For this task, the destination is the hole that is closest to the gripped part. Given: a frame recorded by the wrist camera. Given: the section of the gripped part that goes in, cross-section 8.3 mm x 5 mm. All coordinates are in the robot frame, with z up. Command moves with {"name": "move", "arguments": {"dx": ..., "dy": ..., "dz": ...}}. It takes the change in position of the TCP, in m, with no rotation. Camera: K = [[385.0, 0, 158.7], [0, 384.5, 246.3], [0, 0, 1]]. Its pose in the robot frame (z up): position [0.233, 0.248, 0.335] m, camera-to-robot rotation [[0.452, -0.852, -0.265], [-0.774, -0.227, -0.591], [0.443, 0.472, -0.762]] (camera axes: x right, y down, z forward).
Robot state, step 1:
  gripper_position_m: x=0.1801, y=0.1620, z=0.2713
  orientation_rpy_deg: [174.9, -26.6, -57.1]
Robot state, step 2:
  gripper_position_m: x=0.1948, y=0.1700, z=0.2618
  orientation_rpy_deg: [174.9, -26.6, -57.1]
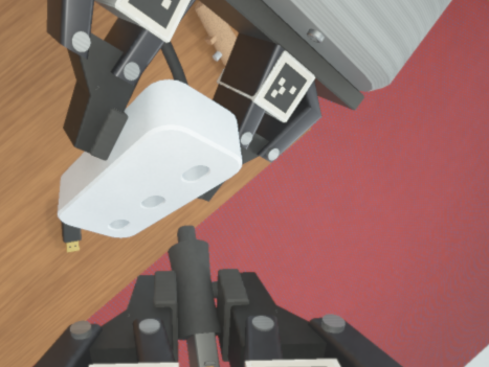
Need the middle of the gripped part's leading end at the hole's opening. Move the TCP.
{"name": "move", "arguments": {"dx": 0.0155, "dy": -0.0007, "dz": -0.0096}}

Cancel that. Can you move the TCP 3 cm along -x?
{"name": "move", "arguments": {"dx": -0.0300, "dy": 0.0000, "dz": 0.0000}}
